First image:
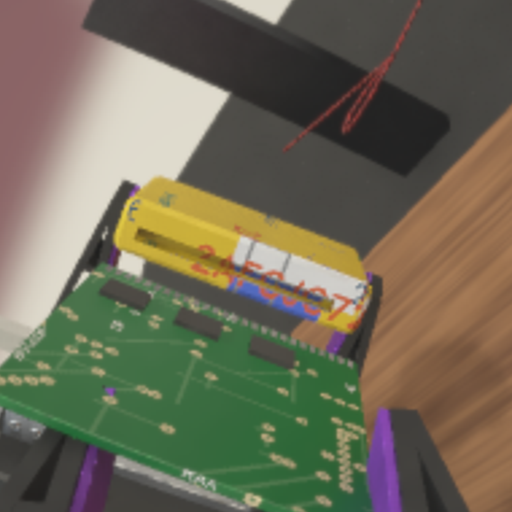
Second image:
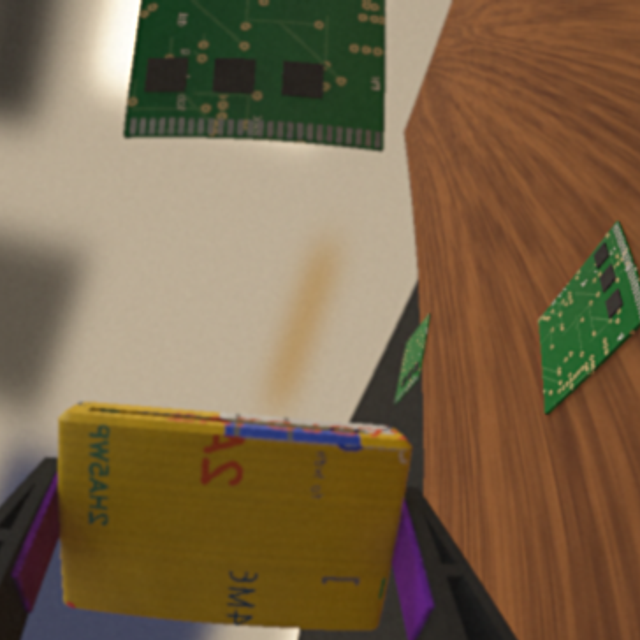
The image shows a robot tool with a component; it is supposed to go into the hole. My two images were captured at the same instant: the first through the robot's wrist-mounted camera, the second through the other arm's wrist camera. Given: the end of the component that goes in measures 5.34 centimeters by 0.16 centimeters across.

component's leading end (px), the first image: (228, 316)
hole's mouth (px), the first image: (235, 270)
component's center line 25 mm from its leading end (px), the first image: (214, 361)
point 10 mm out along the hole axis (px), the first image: (232, 279)
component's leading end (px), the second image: (253, 139)
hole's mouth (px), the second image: (227, 420)
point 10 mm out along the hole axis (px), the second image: (231, 369)
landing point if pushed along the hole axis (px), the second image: (228, 414)
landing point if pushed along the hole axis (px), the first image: (242, 250)
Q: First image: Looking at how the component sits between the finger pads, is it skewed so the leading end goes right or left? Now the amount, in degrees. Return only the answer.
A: 3° right
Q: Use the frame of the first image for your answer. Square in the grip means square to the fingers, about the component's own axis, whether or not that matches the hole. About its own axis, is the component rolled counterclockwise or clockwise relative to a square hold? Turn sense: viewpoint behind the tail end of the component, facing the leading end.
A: clockwise
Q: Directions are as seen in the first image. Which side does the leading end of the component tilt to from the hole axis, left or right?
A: right
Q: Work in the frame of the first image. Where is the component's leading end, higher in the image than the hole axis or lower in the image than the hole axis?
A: higher
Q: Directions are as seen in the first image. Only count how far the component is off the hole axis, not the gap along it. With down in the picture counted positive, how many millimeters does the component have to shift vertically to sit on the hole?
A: 5 mm
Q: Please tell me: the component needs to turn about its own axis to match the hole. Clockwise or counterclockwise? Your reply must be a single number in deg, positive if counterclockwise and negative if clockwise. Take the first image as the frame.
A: 1
